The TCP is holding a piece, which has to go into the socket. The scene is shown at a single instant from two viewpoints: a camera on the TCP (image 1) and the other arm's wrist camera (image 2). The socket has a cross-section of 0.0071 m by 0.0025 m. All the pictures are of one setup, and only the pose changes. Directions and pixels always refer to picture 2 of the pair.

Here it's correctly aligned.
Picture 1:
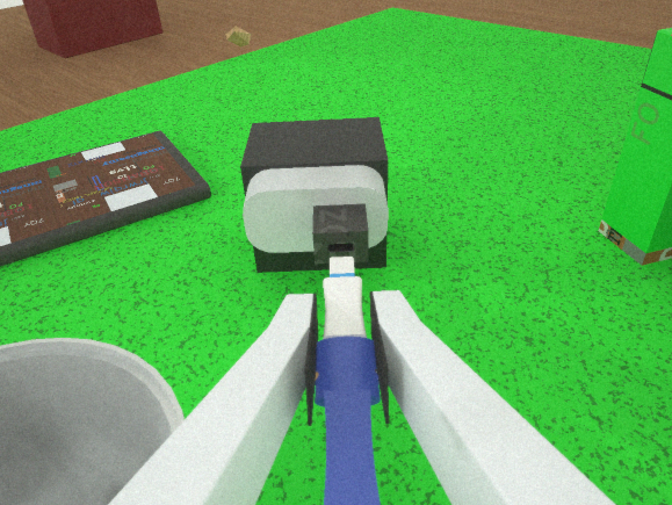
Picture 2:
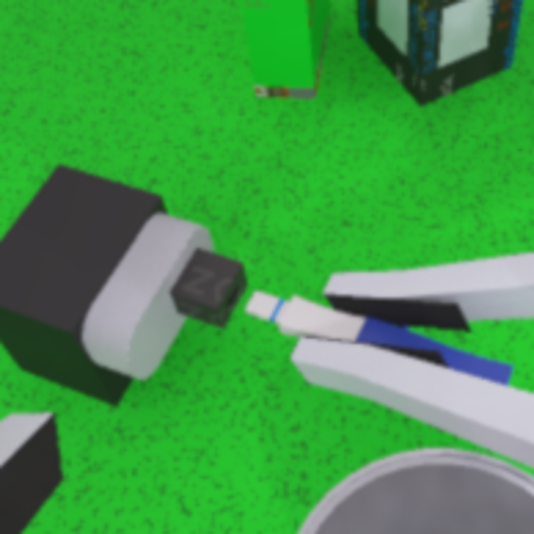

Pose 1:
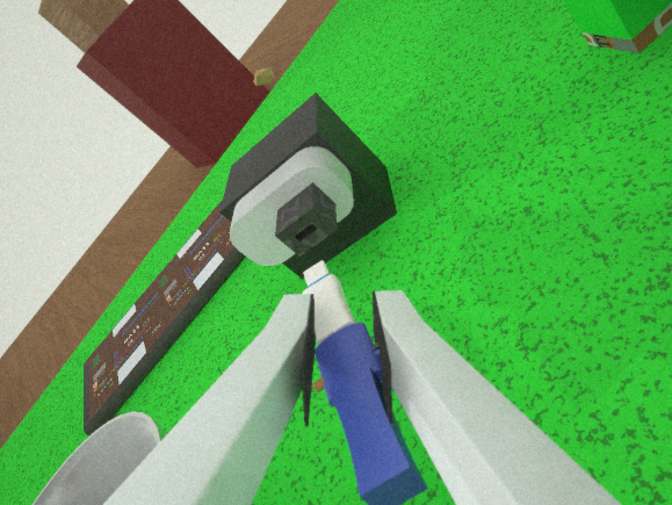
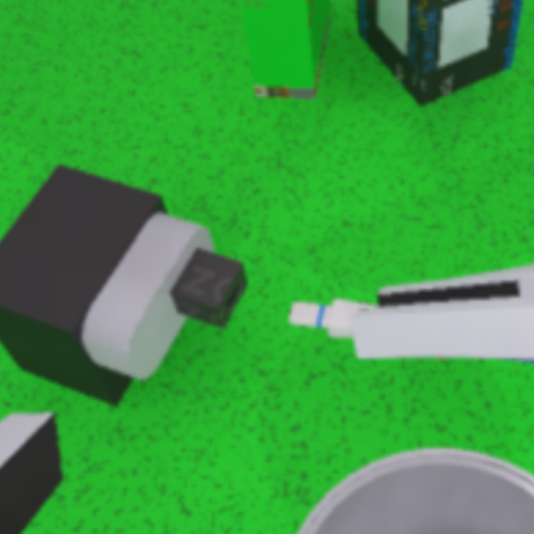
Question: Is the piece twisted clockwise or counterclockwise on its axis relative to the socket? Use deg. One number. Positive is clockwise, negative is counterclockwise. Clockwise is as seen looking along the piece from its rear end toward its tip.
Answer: 12
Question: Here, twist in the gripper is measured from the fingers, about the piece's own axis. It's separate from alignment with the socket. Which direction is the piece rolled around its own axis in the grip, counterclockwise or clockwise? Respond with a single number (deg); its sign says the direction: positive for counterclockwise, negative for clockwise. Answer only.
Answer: 28
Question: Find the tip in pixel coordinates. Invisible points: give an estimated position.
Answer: (292, 312)

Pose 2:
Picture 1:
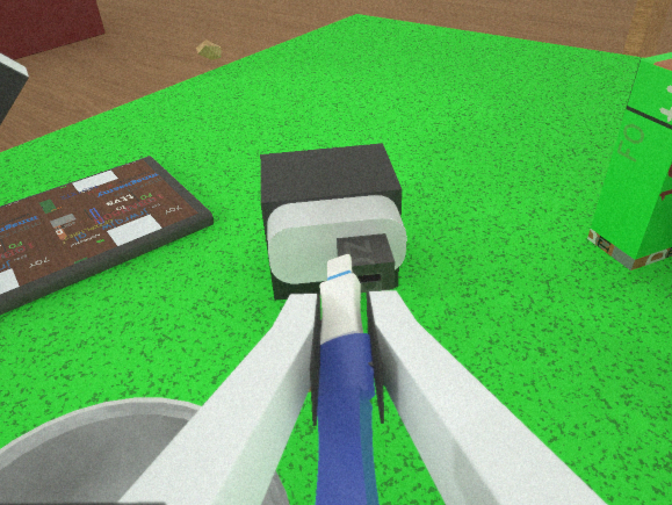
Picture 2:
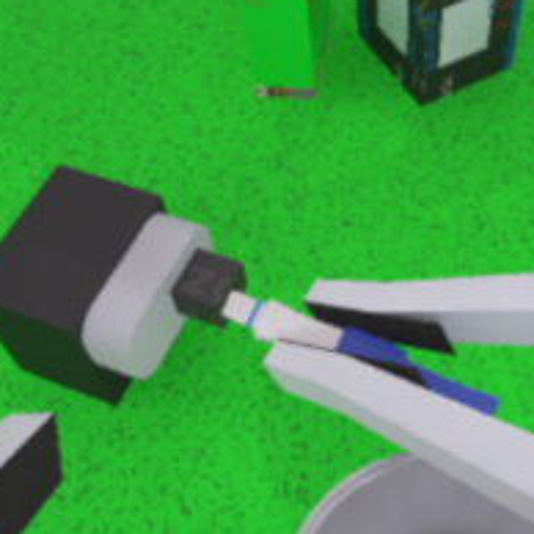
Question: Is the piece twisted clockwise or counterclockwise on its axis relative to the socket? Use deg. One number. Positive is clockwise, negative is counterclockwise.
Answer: -21
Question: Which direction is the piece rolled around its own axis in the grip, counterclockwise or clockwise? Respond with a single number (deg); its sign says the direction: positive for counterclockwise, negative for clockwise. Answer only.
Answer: 21
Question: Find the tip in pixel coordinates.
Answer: (228, 303)

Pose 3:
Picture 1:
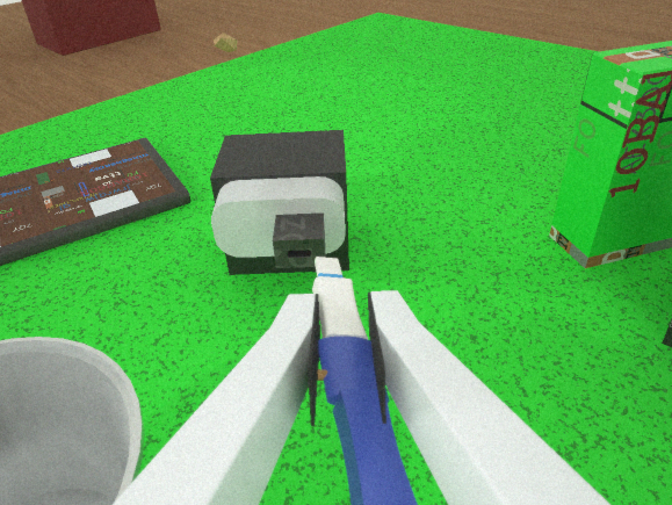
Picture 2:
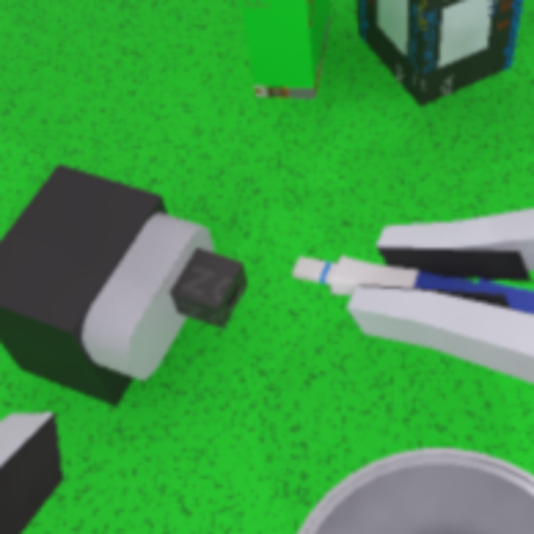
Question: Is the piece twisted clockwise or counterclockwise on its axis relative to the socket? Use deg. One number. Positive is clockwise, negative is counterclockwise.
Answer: 15
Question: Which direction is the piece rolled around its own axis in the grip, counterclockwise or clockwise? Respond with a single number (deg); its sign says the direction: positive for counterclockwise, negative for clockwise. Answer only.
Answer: -15
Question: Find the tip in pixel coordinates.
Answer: (296, 267)

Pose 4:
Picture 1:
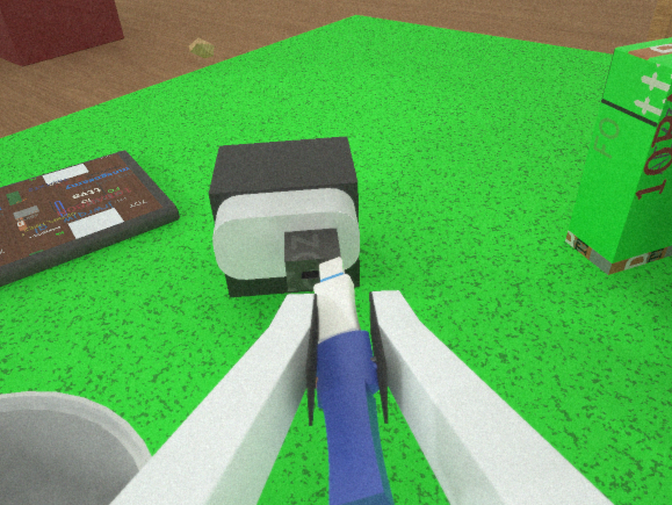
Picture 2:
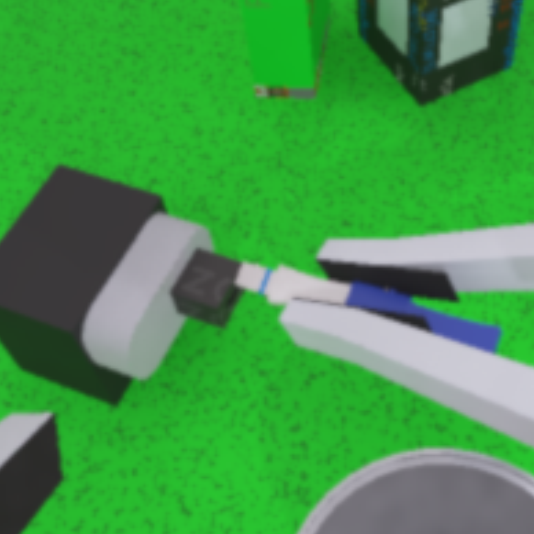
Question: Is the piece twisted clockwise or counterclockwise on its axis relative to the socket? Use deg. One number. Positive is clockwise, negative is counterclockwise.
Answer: -18
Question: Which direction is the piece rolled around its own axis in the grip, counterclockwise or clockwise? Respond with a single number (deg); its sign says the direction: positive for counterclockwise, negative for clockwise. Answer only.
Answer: 19
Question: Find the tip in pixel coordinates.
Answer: (240, 274)
